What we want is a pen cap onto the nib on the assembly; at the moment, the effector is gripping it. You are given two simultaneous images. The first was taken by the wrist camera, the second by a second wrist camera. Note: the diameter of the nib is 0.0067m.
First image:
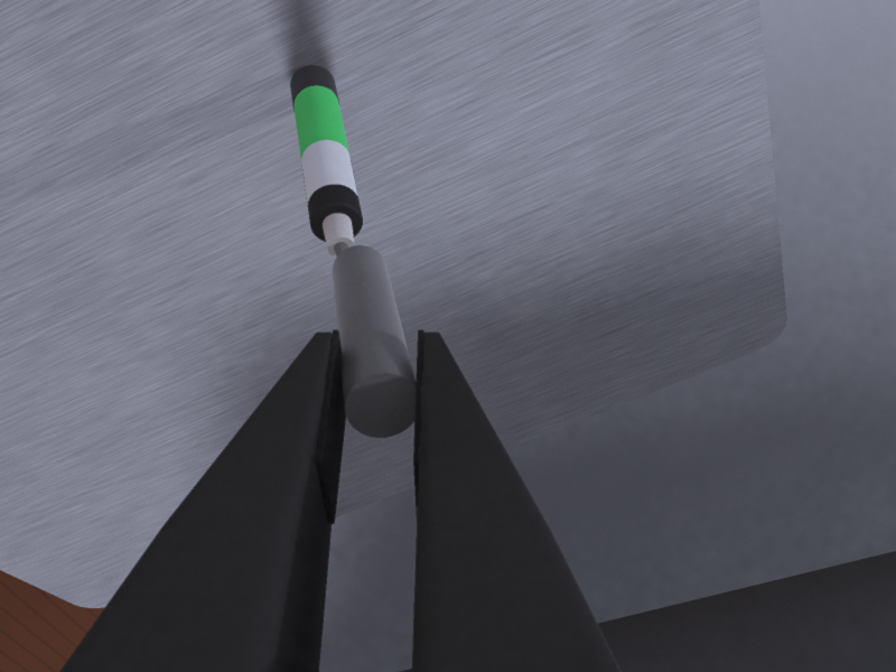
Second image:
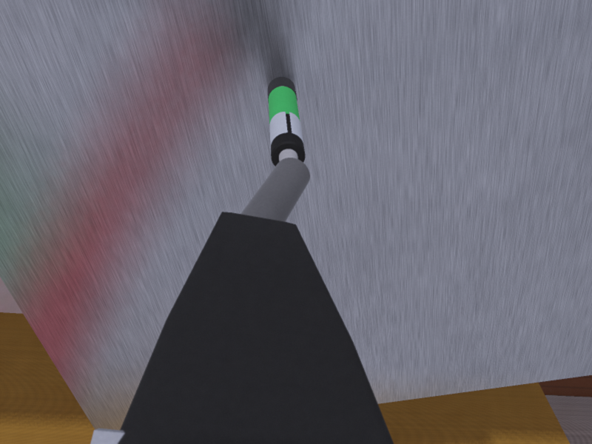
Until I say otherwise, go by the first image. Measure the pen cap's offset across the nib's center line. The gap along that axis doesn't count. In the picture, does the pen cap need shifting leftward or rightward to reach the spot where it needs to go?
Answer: It needs shifting leftward.
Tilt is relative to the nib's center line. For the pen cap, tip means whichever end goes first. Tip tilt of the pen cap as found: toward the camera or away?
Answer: As found, the tip is tilted 20° away from the camera.
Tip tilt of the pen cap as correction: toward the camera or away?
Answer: As correction, the tip should be tilted 20° toward the camera.
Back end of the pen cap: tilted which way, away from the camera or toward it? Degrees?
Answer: Toward the camera, 20°
